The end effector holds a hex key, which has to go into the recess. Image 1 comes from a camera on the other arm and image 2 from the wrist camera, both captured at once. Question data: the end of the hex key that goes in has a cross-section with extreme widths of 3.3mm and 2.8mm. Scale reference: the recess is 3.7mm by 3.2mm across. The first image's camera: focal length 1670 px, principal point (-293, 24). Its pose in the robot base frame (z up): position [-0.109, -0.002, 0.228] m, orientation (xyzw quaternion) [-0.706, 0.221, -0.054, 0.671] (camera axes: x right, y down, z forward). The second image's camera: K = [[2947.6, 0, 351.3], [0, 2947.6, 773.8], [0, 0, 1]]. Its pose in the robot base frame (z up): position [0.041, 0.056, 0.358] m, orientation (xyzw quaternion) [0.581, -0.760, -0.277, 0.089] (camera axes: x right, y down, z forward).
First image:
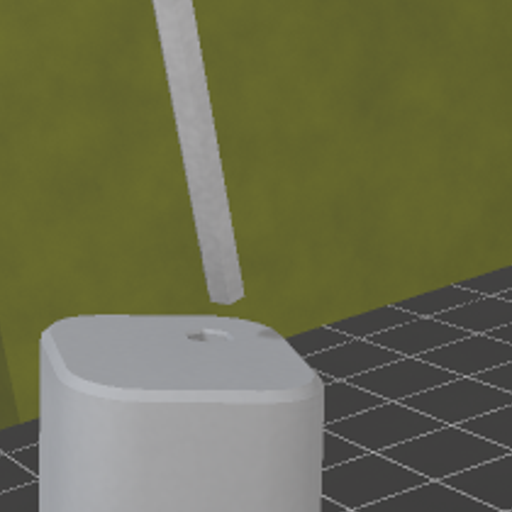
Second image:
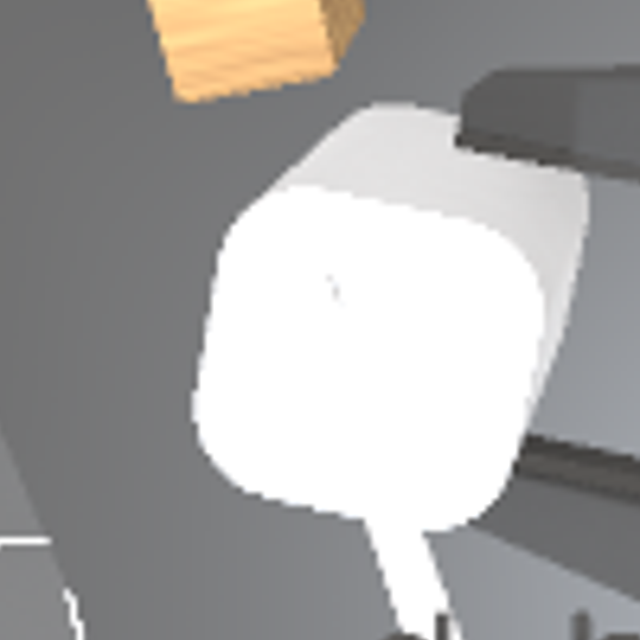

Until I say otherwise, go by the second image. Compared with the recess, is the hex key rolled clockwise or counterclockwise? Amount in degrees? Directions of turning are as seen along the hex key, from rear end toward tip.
Can't tell exactly from this view: probably between 19 degrees clockwise and 11 degrees counterclockwise. I'd look again from closer, or from another side.
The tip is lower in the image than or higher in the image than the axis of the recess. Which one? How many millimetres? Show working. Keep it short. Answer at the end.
Tip at (309, 287), recess at (314, 297)
Gap along the axis ≈ 3.7 mm
Pushed straight in, it lands at (318, 276)
Its miss has a component of 20.4 px up in the image
Scale that way ≈ 14.96 px/mm
Offset = 20.4 / 14.96 = 1.4 mm
Answer: 1.4 mm higher
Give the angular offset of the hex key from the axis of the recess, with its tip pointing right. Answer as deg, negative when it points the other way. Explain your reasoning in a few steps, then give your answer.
Tip at (309, 287)
30 mm back along its center line: (399, 543)
If it were straight, that would be at (223, 389)
The difference has a component of 166.7 px right
At about 17.44 px/mm, that's 166.7 / 17.44 = 9.6 mm
Its rear end leans asin(9.6 / 30) = 19° that way, so its tip points left
Answer: -19
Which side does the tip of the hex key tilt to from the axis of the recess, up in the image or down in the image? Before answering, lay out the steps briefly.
Tip at (309, 287)
30 mm back along its center line: (399, 543)
If it were straight, that would be at (223, 389)
The difference has a component of 162.5 px down in the image
At about 17.19 px/mm, that's 162.5 / 17.19 = 9.5 mm
Its rear end leans asin(9.5 / 30) = 18° that way, so its tip points up in the image
Answer: Up
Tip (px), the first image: (226, 294)
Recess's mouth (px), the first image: (209, 335)
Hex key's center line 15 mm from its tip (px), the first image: (200, 155)
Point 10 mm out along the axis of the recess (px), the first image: (211, 223)
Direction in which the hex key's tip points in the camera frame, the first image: [0.28, 0.84, 0.45]
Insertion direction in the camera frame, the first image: [0.01, 0.99, 0.11]
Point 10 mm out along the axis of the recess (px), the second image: (289, 327)
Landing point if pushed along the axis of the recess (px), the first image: (225, 335)
